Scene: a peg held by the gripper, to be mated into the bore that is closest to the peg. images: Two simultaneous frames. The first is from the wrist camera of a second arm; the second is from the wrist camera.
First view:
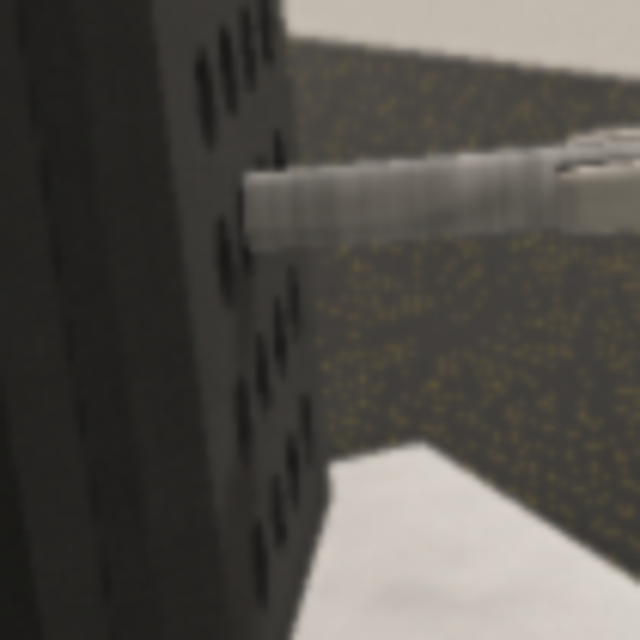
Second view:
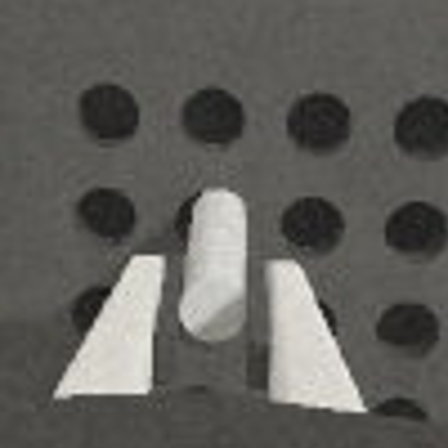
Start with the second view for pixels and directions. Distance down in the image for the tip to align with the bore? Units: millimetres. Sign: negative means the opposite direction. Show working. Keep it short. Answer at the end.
Tip at (219, 215), bore at (207, 223)
Gap along the axis ≈ 0.2 mm
Pushed straight in, it lands at (219, 214)
Its miss has a component of 8.7 px up in the image
Scale that way ≈ 7.53 px/mm
Offset = 8.7 / 7.53 = 1.2 mm
Answer: 1.2
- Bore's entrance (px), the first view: (246, 230)
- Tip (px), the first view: (248, 213)
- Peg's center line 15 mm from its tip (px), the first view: (415, 199)
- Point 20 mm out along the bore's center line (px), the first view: (470, 210)
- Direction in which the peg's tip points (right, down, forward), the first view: [-0.98, 0.03, 0.18]
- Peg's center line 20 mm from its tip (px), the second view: (216, 259)
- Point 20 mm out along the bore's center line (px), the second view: (204, 266)
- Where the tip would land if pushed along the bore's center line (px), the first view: (246, 213)
